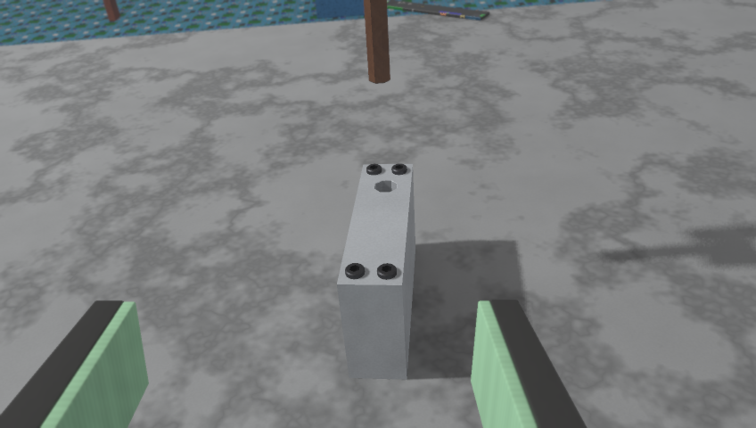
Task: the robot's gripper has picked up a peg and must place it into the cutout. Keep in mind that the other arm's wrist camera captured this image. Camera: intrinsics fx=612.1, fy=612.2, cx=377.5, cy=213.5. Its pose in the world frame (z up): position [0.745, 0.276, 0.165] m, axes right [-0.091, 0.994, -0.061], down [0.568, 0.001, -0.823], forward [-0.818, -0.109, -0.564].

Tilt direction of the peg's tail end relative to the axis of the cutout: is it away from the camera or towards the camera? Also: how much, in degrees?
1° away
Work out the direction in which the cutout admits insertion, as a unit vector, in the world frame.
[0.00, 0.00, -1.00]
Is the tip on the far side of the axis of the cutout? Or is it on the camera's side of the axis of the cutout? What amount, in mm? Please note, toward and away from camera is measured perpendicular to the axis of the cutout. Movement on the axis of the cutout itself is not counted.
0 mm
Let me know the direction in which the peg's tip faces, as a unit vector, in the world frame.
[0.02, -0.01, -1.00]
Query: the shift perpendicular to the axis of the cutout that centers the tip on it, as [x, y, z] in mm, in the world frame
[0.0, -0.2, 0.0]
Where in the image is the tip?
(379, 80)
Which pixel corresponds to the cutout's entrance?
(385, 186)
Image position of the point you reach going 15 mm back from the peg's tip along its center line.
(377, 36)
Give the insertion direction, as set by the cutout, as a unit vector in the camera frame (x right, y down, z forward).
[0.06, 0.82, 0.56]
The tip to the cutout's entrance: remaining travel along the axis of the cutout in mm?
42 mm
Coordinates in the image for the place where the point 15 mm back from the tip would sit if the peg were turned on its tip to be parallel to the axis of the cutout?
(376, 36)
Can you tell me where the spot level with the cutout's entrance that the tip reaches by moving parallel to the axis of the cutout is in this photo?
(386, 186)
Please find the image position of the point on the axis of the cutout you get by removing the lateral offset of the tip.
(379, 80)
